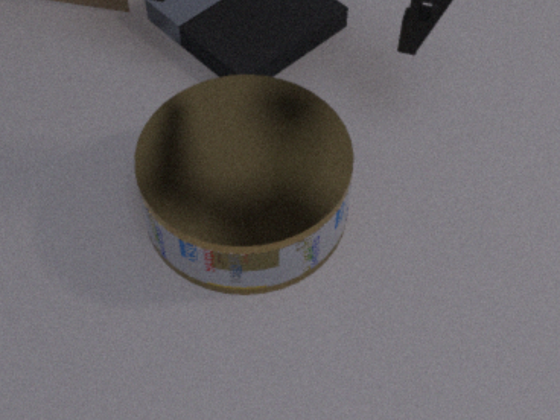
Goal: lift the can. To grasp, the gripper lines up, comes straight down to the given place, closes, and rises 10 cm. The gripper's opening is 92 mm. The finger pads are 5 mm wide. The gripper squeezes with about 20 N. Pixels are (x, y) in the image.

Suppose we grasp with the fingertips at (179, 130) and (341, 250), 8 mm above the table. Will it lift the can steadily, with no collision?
Yes.
